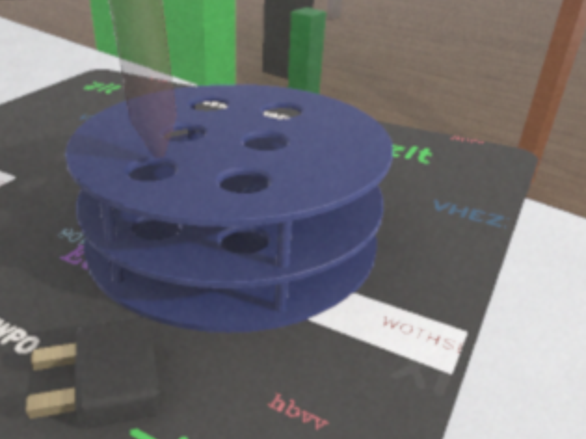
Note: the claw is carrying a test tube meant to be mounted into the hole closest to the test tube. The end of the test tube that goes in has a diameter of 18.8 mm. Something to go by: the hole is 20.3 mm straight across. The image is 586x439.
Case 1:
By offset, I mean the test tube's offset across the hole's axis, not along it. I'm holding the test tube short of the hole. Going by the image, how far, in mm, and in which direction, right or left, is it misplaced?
3.6 mm, right
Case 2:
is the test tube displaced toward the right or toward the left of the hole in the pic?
toward the right
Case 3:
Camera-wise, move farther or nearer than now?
Nearer
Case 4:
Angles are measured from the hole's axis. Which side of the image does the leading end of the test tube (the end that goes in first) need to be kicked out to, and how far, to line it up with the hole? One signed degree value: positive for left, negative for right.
3°
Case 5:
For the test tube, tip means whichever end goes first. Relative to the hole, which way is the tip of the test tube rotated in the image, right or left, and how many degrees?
Right, 3 degrees
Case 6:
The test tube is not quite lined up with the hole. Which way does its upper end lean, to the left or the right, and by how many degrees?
To the left, 3°
